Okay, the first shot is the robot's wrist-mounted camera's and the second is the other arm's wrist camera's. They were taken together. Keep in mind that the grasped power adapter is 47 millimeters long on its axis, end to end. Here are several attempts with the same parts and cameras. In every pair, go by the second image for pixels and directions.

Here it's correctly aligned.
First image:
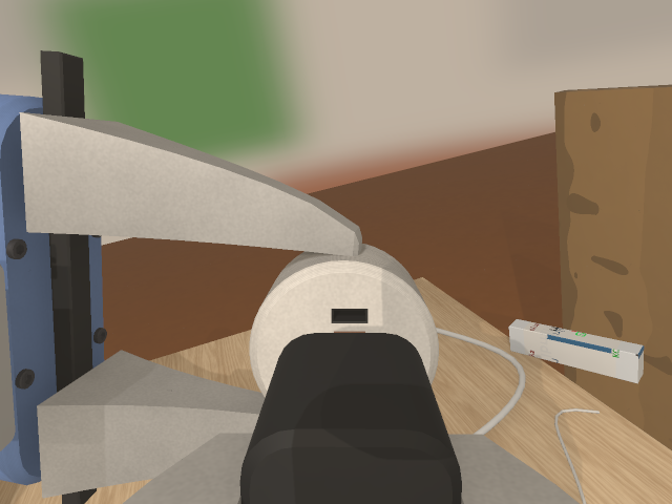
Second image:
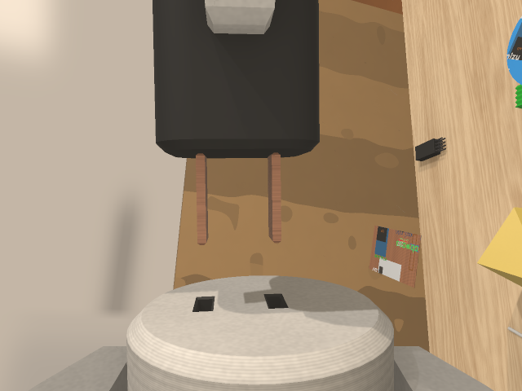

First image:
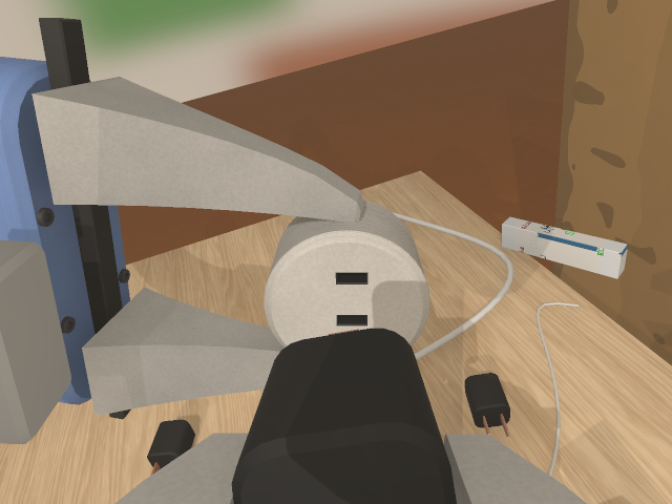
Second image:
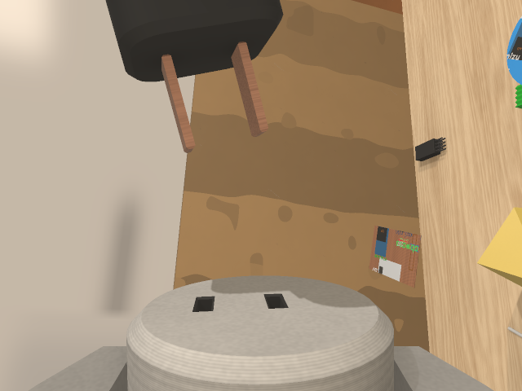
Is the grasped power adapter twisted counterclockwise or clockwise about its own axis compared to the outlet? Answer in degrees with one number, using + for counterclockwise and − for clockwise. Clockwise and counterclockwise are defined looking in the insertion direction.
10
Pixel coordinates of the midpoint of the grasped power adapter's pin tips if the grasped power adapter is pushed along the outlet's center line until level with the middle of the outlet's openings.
[228, 304]
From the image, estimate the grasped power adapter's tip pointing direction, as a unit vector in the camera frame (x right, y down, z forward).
[0.25, 0.97, 0.06]

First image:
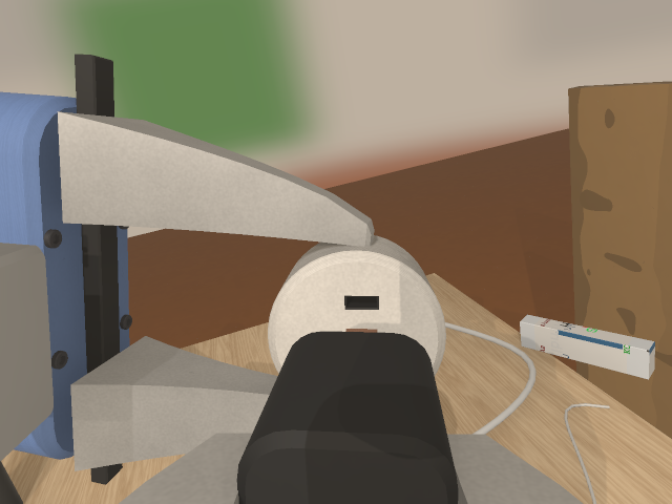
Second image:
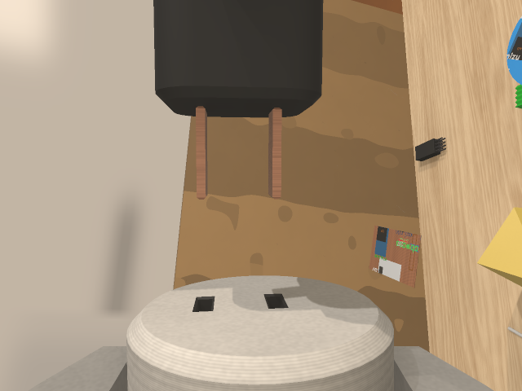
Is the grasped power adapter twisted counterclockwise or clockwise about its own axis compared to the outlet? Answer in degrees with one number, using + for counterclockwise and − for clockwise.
0
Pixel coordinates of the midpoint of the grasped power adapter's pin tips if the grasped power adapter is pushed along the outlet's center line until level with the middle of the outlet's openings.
[240, 302]
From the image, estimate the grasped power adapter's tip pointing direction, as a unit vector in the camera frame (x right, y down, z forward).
[0.00, 1.00, 0.08]

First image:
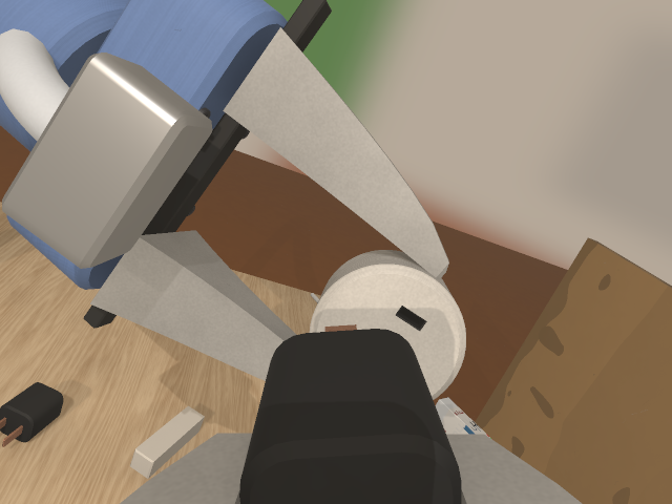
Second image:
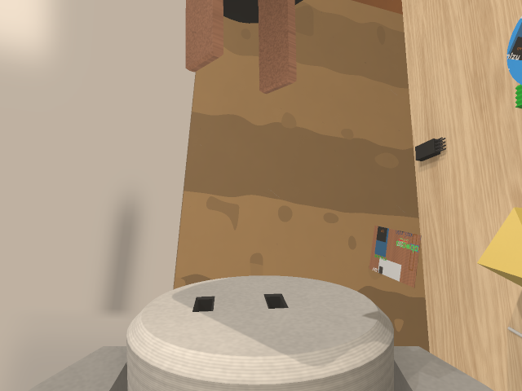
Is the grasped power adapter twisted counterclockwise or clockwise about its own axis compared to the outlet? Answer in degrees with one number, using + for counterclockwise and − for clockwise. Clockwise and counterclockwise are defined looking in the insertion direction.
36
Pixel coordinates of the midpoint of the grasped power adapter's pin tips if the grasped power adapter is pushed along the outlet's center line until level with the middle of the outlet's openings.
[247, 336]
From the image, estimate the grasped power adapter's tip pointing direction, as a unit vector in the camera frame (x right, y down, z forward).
[0.01, 1.00, -0.09]
